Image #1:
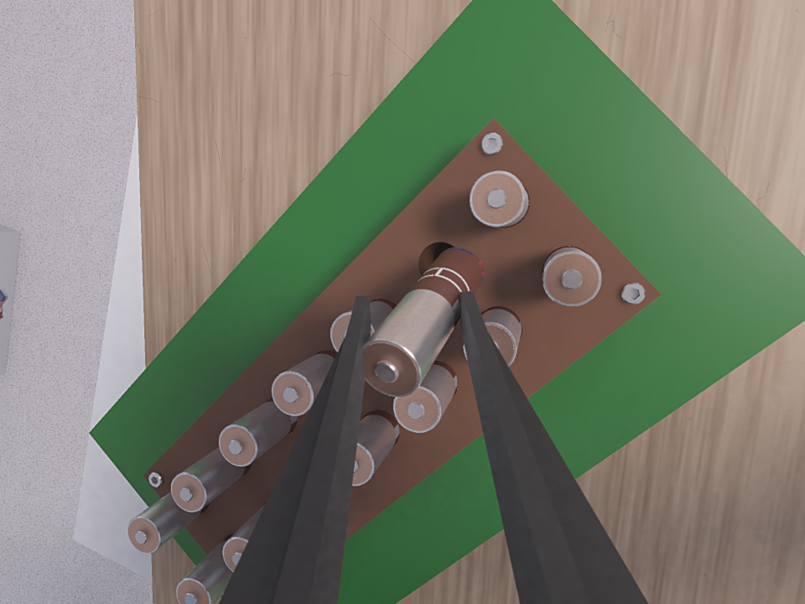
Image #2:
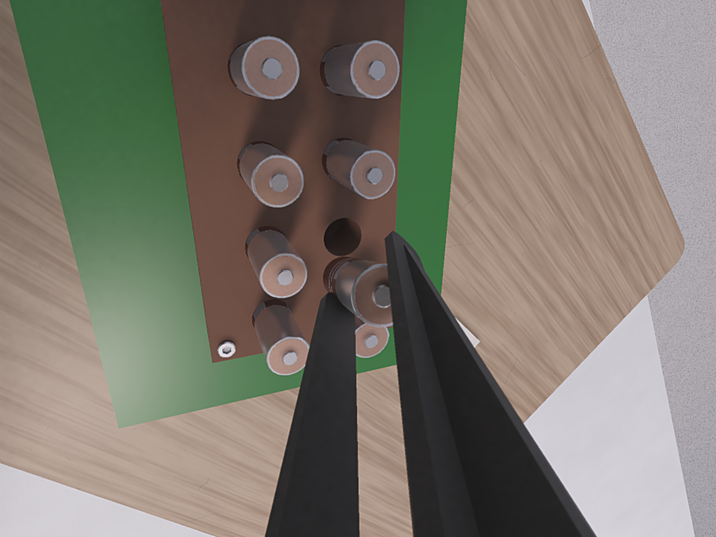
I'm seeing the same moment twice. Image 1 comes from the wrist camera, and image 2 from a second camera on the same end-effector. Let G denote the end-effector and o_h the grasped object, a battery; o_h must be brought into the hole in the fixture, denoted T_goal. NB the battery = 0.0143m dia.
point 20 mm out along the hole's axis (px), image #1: (426, 269)
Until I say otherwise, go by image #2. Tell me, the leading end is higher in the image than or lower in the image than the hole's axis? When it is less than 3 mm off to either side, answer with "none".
lower
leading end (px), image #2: (344, 278)
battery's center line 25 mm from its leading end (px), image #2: (359, 285)
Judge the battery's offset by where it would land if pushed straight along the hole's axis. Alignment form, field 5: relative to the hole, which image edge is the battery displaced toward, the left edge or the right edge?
Left edge
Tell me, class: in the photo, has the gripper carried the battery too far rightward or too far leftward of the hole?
It has carried it too far leftward.
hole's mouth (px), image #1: (440, 264)
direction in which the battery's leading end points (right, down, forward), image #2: [-0.20, -0.06, 0.98]
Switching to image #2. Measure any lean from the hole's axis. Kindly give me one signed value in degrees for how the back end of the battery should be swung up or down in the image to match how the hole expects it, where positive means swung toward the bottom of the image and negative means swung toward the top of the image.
+19°
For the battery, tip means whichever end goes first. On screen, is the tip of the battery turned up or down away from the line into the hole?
down
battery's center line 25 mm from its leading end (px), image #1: (429, 311)
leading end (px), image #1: (459, 270)
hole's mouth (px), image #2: (342, 237)
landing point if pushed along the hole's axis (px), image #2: (326, 257)
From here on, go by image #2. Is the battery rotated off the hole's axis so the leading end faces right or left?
right
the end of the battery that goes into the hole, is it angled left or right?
right
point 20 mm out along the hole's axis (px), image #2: (363, 256)
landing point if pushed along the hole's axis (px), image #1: (469, 265)
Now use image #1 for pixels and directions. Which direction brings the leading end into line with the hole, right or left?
left
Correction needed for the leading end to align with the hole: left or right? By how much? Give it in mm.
left, 10 mm
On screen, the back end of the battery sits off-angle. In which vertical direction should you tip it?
Up
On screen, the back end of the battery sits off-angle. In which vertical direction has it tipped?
Down
